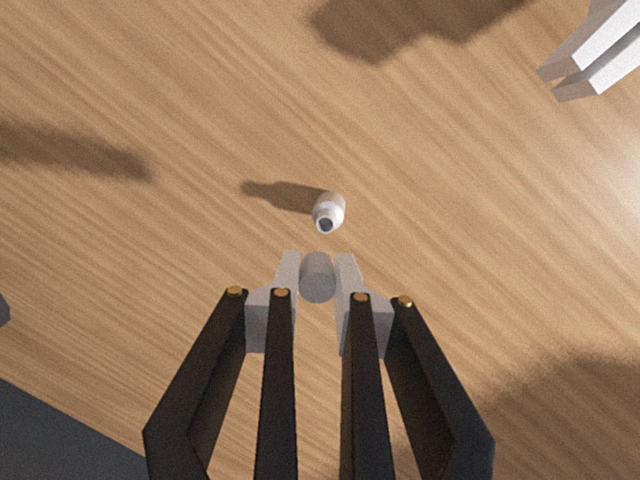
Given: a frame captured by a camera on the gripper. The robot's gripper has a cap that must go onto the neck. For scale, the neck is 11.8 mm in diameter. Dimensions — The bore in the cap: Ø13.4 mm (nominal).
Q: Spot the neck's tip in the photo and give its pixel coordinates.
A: (325, 224)
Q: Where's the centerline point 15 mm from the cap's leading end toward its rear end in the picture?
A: (317, 283)
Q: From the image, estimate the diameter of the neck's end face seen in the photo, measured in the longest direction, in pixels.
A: 19 px
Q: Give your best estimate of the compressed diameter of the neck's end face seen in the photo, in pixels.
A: 18 px
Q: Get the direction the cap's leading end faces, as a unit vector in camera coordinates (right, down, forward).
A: [-0.01, -0.44, 0.90]
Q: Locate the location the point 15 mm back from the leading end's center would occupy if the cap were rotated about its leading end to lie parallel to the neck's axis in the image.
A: (312, 282)
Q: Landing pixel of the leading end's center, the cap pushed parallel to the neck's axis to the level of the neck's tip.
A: (326, 229)
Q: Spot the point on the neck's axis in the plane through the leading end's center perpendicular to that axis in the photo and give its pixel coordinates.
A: (315, 260)
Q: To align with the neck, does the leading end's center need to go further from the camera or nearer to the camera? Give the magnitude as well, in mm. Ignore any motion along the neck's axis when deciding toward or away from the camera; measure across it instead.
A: nearer, 3 mm
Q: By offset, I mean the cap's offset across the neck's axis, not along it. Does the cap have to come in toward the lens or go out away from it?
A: in
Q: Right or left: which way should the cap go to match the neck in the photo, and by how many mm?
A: Left, 1 mm
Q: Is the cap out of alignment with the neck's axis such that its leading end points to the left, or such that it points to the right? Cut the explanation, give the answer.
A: left
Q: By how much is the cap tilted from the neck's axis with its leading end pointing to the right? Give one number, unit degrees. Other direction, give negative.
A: -7.5
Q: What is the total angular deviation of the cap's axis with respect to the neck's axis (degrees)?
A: 7.6°
